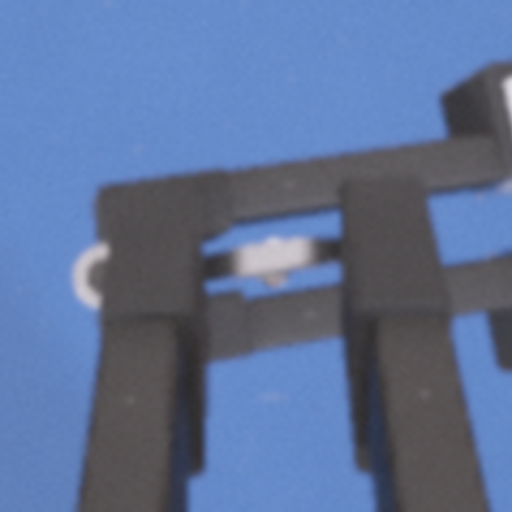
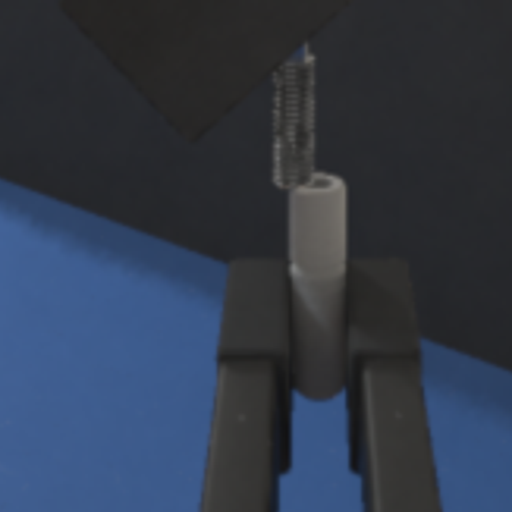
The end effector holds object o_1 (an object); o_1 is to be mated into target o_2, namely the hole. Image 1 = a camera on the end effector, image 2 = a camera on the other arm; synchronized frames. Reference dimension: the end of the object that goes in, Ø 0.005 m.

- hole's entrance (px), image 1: x=103, y=276
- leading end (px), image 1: x=272, y=268
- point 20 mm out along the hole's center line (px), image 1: x=77, y=274
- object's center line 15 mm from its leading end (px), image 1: x=272, y=262
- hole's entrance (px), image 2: x=317, y=183
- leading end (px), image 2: x=294, y=182
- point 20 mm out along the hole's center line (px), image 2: x=315, y=59
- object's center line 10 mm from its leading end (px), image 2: x=294, y=107
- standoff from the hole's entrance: 9.1 mm
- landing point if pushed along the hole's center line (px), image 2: x=295, y=249
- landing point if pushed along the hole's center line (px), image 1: x=274, y=269
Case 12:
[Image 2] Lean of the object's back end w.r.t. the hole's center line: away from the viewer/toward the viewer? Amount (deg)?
2° toward
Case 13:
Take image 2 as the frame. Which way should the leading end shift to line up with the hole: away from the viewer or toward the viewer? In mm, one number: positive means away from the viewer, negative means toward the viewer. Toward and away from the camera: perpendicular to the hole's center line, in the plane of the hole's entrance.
24.9
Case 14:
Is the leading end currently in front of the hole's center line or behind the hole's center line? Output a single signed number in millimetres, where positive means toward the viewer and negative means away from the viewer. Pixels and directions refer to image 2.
24.9
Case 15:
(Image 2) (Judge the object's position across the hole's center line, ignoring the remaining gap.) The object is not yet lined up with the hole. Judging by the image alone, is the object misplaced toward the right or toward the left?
Toward the left
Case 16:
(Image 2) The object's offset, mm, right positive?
-3.3 mm
